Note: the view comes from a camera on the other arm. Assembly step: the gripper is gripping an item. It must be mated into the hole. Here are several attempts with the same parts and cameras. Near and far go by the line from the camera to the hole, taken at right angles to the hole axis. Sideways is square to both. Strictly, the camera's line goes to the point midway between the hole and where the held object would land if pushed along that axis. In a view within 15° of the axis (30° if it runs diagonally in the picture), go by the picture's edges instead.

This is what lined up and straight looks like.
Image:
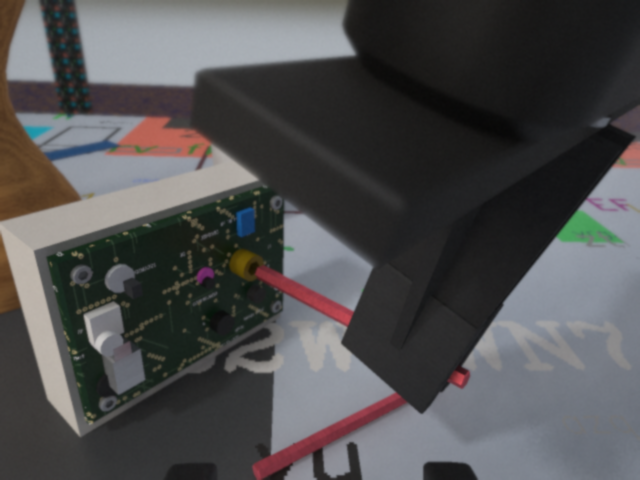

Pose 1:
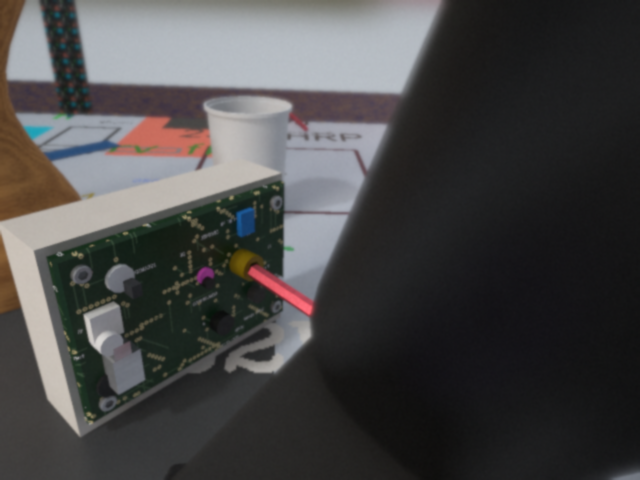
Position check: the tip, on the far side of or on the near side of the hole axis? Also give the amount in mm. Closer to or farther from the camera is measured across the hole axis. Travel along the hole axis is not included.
near side, 0.8 mm

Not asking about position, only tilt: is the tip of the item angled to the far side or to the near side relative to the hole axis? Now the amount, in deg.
near side, 9 deg
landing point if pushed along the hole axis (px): (251, 269)
